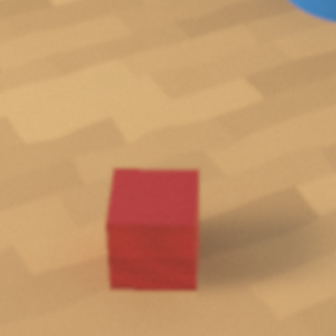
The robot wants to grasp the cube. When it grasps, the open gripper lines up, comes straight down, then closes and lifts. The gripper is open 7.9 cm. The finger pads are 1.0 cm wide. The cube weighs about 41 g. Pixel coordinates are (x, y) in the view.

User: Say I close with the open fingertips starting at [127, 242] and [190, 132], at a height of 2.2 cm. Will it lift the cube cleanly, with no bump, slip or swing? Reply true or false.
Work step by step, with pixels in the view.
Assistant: Way in: a finger hits the cube at [114, 216].
Answer: false
